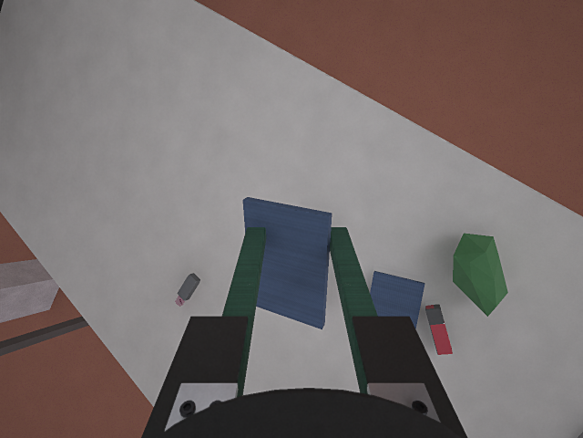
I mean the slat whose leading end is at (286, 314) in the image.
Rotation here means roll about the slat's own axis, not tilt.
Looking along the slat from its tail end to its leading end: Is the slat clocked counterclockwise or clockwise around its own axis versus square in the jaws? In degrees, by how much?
26° clockwise

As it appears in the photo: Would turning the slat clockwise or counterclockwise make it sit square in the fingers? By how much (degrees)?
26° counterclockwise
